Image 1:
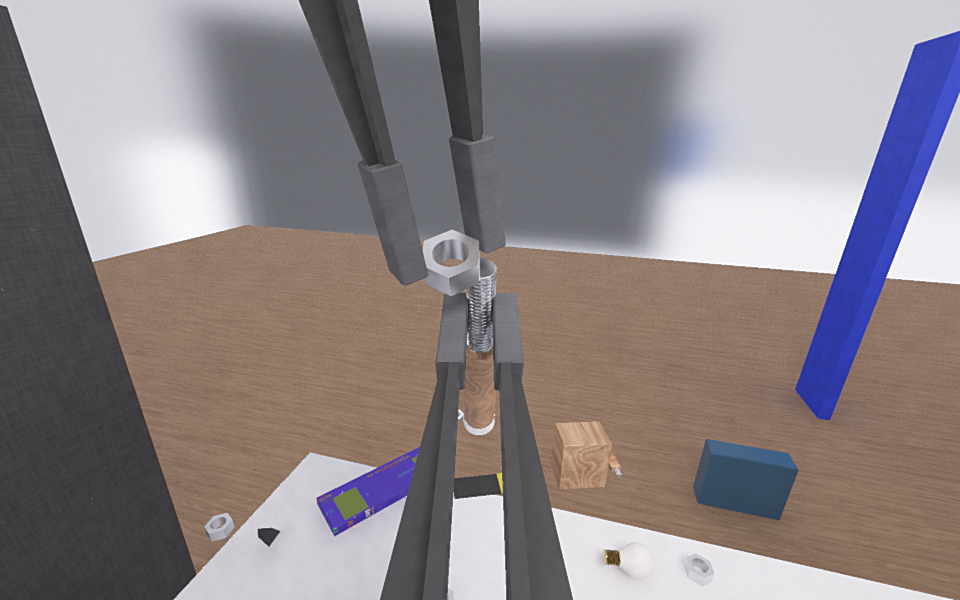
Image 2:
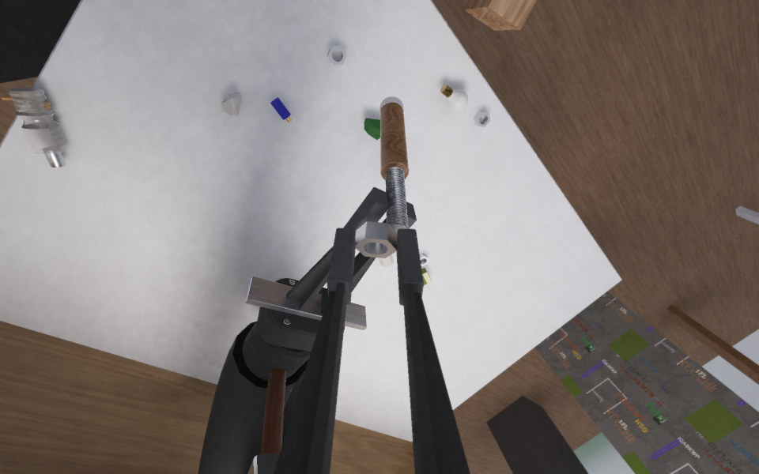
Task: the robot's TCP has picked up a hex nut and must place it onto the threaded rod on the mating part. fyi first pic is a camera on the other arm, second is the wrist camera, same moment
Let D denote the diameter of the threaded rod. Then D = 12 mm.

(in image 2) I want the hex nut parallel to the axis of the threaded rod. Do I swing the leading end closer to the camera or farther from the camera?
farther
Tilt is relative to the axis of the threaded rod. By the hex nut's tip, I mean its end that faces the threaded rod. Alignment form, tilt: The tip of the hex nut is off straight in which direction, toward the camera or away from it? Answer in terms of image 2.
The tip is off straight by 5° toward the camera.
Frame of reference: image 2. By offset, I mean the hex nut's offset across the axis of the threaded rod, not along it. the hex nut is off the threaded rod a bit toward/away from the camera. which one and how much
toward, 2.3 mm
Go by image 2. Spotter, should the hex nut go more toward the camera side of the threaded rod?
No
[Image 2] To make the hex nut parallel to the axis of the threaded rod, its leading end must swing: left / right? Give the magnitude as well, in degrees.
left, 5°
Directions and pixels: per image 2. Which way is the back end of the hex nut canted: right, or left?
It's canted left.
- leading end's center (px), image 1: (452, 271)
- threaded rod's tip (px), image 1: (480, 267)
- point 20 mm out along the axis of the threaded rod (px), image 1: (481, 223)
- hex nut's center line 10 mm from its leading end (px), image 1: (450, 253)
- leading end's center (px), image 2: (377, 231)
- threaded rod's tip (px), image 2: (397, 231)
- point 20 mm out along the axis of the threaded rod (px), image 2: (399, 263)
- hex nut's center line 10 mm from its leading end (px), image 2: (375, 248)
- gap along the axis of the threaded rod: 1.6 mm
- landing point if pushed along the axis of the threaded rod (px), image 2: (377, 229)
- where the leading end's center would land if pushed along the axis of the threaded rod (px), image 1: (452, 275)
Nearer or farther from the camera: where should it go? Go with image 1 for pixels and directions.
farther
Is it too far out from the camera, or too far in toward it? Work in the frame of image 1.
Too far in toward the camera, 3.8 mm.
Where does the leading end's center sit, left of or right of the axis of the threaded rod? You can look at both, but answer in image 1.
left
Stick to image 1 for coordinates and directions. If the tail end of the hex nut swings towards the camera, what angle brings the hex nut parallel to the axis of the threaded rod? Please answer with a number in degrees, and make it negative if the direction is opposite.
-7
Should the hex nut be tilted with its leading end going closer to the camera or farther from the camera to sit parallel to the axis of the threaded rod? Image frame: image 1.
closer
